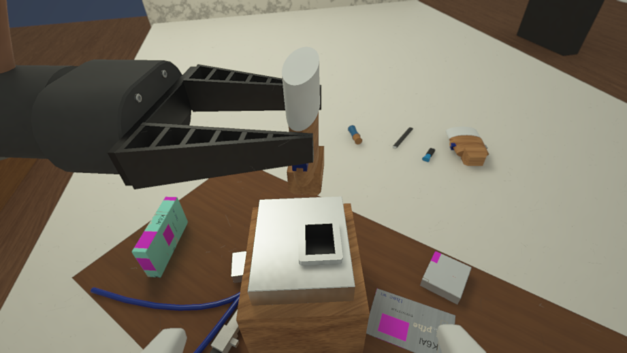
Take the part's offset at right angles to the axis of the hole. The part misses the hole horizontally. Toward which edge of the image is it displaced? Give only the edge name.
left
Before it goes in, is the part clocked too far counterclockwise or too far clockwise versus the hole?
clockwise
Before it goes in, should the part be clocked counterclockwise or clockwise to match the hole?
counterclockwise
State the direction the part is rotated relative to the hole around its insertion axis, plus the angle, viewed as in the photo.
clockwise, 7.4°
